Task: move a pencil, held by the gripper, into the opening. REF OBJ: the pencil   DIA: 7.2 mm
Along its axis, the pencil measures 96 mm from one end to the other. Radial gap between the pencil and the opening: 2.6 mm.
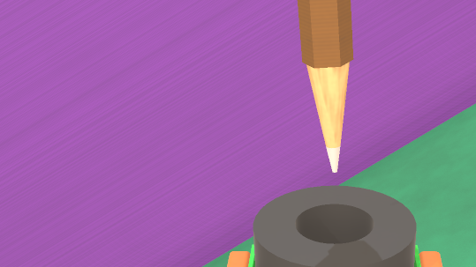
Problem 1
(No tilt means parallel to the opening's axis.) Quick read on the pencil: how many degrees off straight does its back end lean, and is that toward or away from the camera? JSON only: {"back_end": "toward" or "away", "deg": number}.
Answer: {"back_end": "away", "deg": 2}
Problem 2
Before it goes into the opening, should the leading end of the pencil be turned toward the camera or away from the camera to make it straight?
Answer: away
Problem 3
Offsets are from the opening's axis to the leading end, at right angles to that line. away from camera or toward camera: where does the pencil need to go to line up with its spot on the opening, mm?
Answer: away from camera, 1.2 mm
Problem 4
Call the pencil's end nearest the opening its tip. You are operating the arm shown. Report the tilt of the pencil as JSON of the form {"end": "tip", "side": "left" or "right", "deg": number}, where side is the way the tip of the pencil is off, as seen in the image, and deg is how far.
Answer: {"end": "tip", "side": "right", "deg": 3}
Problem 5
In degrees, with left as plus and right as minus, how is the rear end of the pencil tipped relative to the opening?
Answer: +3°
